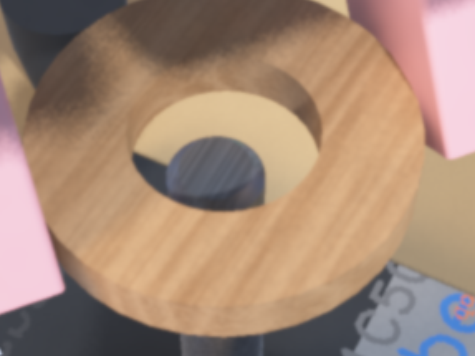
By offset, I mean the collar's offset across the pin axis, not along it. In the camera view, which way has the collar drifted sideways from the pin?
To the right
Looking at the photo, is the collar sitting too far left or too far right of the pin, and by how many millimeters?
Too far right, 1.0 mm
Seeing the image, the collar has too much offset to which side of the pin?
The right
